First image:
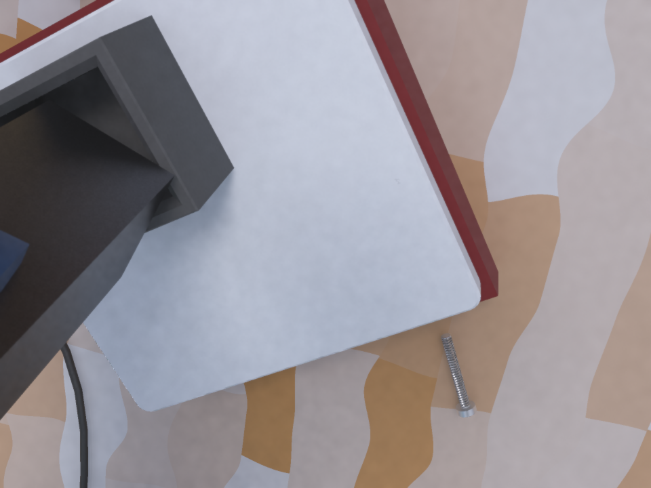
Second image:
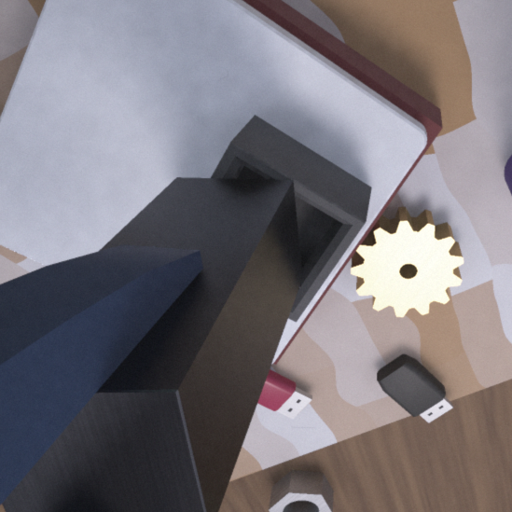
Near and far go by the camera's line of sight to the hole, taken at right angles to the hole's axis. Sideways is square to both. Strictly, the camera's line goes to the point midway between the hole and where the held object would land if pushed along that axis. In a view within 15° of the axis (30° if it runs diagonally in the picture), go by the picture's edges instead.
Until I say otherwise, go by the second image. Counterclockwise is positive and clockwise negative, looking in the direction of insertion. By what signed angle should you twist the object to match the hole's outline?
-33°
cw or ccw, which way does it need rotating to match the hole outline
cw
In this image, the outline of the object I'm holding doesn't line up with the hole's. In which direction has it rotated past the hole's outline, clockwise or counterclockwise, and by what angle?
Counterclockwise, 33°.
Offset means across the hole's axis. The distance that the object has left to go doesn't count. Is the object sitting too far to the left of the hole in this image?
Yes
